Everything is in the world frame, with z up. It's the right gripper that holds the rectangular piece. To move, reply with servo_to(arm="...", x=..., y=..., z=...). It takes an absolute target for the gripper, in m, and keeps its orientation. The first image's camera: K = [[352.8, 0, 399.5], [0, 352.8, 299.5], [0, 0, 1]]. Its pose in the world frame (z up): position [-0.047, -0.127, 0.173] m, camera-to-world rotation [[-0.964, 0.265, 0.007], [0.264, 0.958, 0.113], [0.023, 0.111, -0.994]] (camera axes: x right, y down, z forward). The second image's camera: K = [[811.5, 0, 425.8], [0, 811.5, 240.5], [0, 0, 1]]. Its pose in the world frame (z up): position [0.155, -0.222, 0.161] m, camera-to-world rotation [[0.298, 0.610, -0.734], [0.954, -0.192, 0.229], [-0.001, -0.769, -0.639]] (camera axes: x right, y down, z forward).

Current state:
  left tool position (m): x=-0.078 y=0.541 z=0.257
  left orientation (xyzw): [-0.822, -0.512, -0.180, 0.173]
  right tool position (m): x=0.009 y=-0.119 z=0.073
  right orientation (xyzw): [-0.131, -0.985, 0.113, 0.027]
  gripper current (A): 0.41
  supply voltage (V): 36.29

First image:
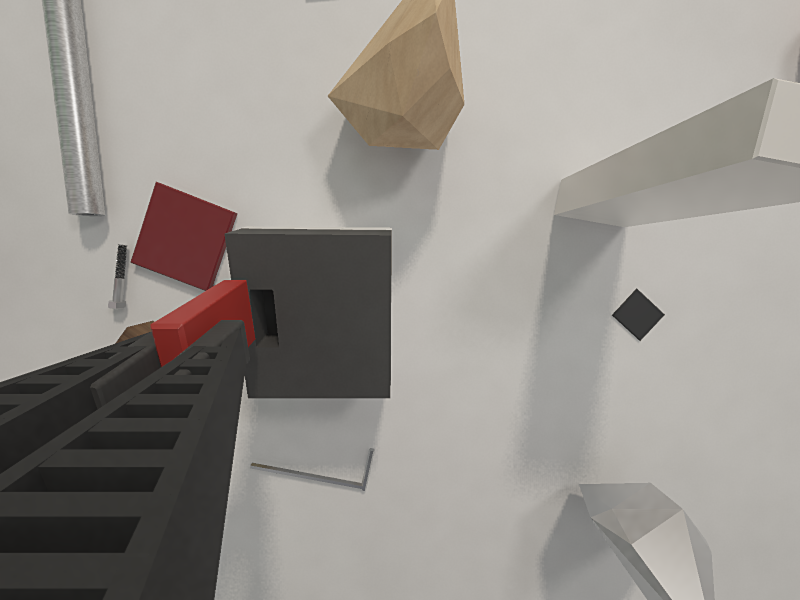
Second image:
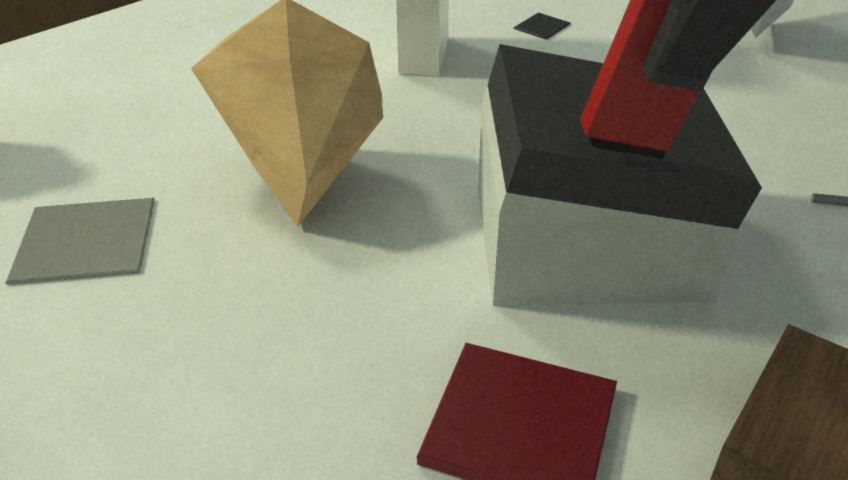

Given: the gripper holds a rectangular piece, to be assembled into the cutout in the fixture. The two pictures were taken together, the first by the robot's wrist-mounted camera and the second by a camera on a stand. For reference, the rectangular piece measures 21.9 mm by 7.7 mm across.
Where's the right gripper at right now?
x=0.009 y=-0.119 z=0.073
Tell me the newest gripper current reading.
0.41 A
